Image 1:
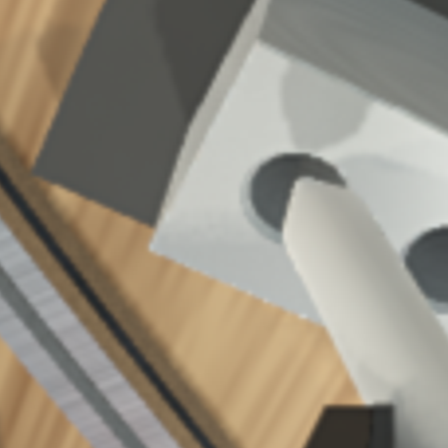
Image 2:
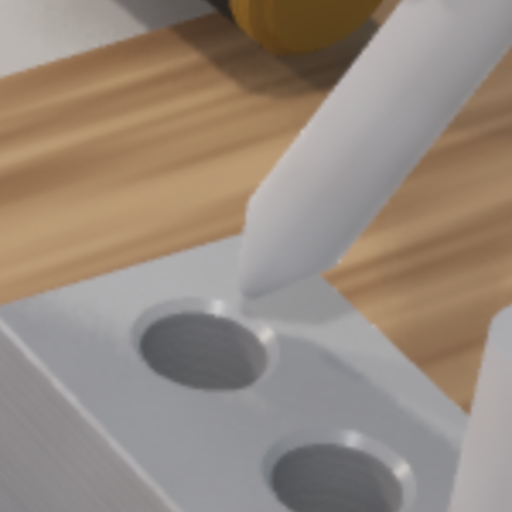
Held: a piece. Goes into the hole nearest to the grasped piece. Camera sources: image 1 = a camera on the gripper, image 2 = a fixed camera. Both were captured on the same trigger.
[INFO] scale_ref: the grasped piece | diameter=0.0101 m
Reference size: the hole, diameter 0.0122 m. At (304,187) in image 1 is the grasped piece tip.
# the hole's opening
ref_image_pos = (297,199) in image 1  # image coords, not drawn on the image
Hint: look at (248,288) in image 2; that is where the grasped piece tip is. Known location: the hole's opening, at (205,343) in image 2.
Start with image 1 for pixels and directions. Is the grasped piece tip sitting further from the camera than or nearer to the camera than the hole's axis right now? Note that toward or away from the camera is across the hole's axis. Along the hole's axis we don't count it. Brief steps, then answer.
Image 1: tip at (304,187), hole at (297,199)
Image 2: tip at (248,288), hole at (205,343)
Let g be the gap along the axis, d the offset away from image 1's camera, and s the offset to the right in image 1
s ≈ 0.5 mm
In image 1 it looks -1.6 mm out along the axis: 0.56 g + 0.83 d = -1.6
In image 2 it looks 5.8 mm out along the axis: 0.79 g - 0.51 d - 0.32 s = 5.8
Solving: g = 4.4 mm, d = -4.9 mm
Answer: Nearer
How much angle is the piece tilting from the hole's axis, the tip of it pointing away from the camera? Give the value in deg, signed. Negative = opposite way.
6
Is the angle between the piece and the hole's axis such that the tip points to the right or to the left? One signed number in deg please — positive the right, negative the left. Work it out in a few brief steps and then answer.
Tip at (304,187)
30 mm back along its center line: (387,334)
If it were straight, that would be at (274,352)
The difference has a component of 108.0 px to the right
At about 10.15 px/mm, that's 108.0 / 10.15 = 10.6 mm
Its rear end leans asin(10.6 / 30) = 21° that way, so its tip points to the left
Answer: -21
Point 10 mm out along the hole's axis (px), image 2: (220,259)
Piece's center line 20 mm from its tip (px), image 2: (352,156)
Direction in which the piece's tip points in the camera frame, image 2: [-0.40, 0.64, 0.66]
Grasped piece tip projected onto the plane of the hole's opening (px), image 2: (241,325)
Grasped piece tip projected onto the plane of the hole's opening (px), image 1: (308,167)
